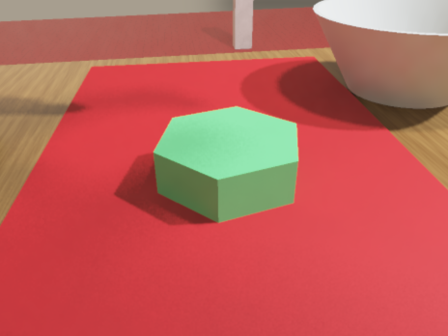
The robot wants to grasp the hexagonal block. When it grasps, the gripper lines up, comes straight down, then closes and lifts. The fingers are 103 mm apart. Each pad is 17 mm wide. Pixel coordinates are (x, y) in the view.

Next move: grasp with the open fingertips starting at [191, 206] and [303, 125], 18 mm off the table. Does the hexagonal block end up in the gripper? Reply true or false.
true
